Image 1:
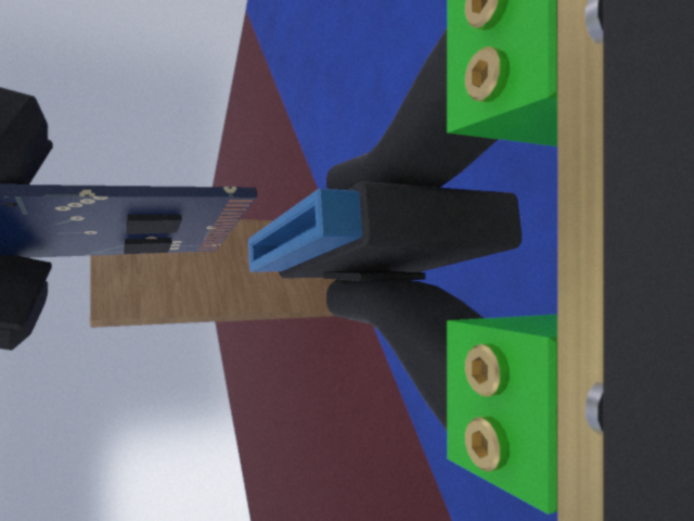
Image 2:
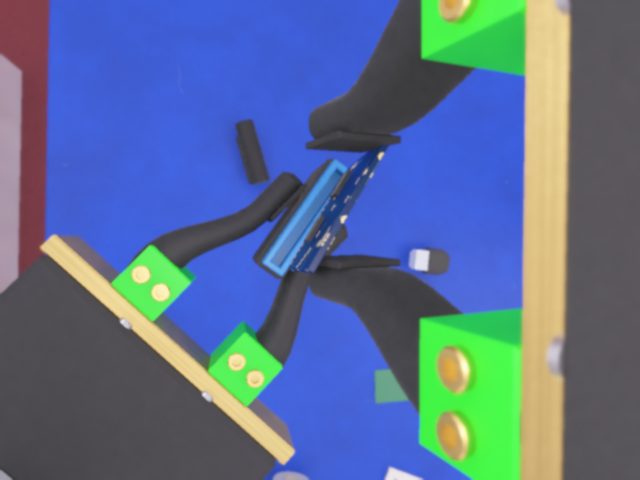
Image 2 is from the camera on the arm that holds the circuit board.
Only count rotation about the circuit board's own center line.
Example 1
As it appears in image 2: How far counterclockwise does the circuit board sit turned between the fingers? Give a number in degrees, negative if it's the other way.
-32
